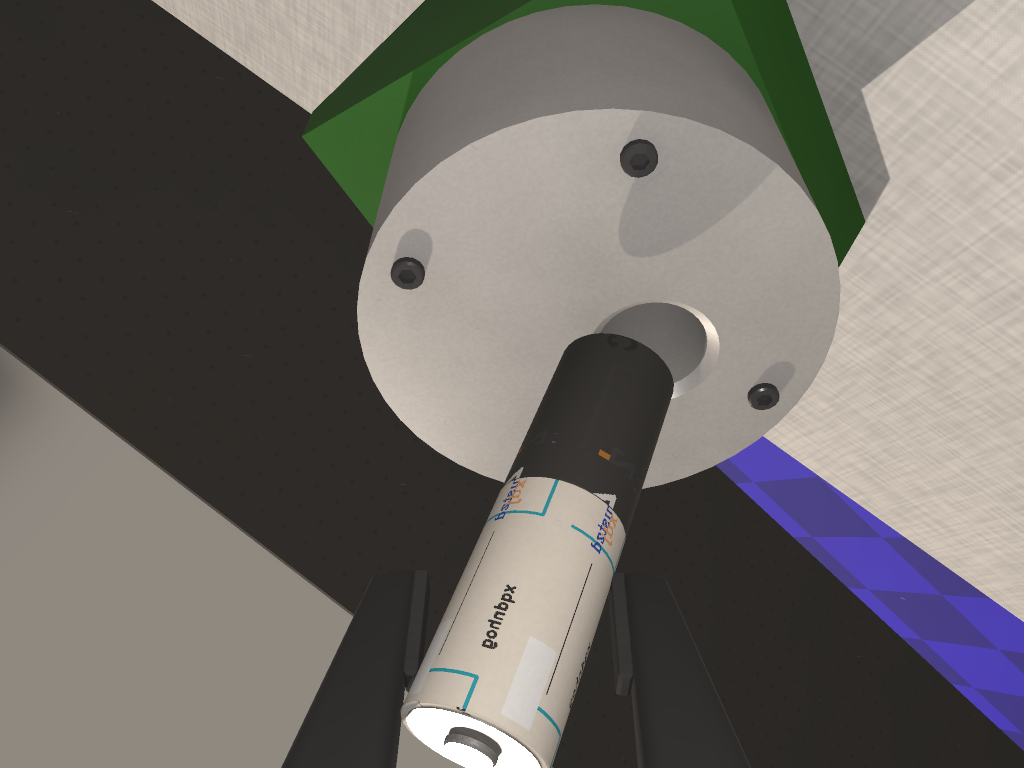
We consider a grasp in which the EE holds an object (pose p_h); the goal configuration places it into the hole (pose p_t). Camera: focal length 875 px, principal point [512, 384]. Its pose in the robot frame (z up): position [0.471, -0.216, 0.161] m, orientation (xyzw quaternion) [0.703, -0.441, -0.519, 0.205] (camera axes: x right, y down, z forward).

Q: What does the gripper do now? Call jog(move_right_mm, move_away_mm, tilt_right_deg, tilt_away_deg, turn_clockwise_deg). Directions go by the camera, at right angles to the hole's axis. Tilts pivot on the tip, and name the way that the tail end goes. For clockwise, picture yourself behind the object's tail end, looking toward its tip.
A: jog(7.0, 4.9, 20, -2, 0)

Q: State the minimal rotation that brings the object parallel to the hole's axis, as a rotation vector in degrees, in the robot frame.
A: [17, 11, -3]

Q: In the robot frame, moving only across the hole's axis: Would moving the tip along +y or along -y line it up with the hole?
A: -y

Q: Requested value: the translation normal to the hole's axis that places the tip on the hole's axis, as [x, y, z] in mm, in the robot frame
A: [-2.5, -7.6, -3.1]
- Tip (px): [616, 375]
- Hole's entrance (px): [652, 353]
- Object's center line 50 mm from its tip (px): [524, 613]
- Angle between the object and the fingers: 20.2 deg
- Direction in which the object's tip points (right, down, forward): [0.34, -0.69, 0.63]
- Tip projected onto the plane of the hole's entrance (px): [612, 339]
